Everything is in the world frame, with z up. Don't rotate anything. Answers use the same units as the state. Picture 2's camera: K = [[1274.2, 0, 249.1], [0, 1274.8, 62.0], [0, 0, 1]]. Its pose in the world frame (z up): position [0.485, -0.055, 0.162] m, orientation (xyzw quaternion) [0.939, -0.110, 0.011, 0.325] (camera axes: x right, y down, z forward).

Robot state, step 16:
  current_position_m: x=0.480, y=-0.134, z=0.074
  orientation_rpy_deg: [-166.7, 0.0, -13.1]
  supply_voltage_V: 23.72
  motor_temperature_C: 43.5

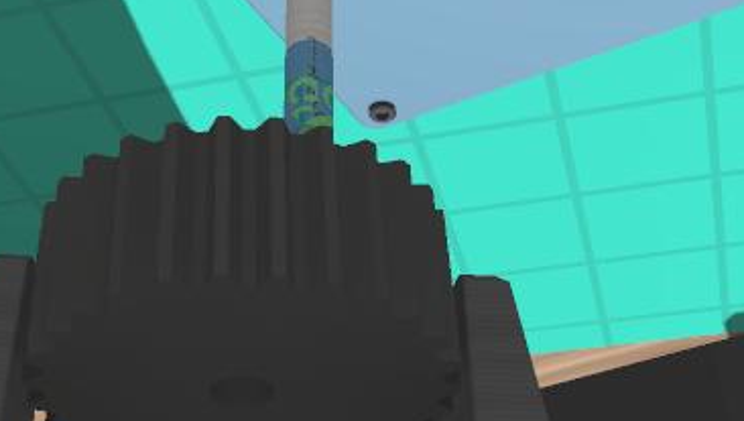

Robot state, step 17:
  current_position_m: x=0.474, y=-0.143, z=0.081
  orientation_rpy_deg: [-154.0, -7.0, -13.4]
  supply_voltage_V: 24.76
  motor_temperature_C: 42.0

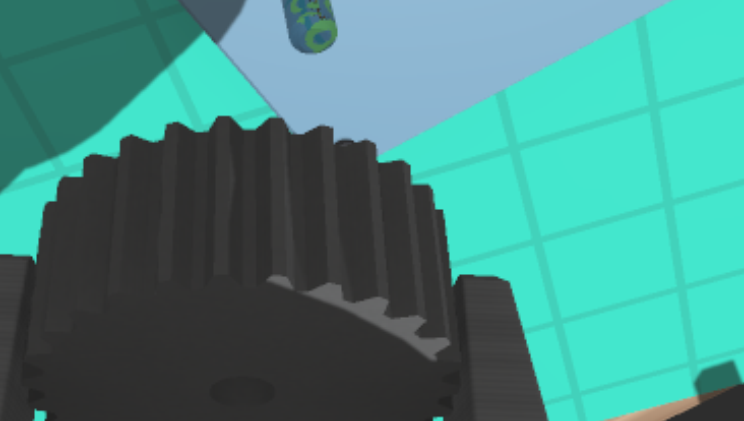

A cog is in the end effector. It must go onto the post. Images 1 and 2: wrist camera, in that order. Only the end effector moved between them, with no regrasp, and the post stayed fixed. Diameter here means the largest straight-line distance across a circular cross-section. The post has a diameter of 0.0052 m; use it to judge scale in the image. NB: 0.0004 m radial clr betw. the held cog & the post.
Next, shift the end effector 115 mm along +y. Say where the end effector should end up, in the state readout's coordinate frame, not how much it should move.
x=0.474, y=-0.028, z=0.081
